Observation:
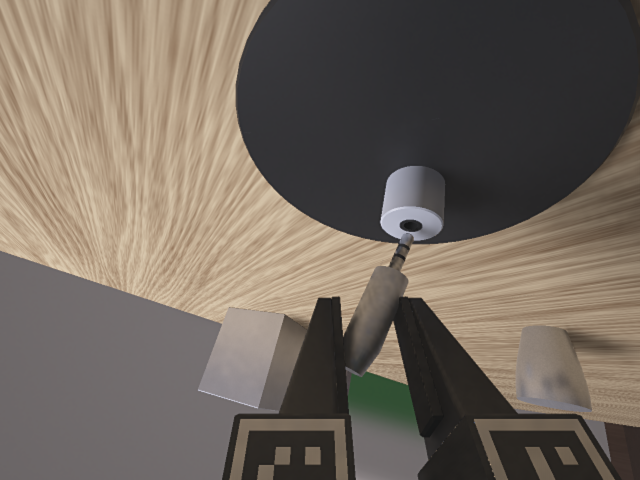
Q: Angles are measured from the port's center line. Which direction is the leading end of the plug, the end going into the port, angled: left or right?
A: right
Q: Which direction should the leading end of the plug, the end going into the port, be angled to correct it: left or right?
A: left
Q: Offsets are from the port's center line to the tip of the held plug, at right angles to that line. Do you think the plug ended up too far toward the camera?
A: No
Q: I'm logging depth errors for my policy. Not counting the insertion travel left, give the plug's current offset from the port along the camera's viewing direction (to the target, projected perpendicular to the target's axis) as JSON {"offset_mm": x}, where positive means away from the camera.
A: {"offset_mm": 1.1}
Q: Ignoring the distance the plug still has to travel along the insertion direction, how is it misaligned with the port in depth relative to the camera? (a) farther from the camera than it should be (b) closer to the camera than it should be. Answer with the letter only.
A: a
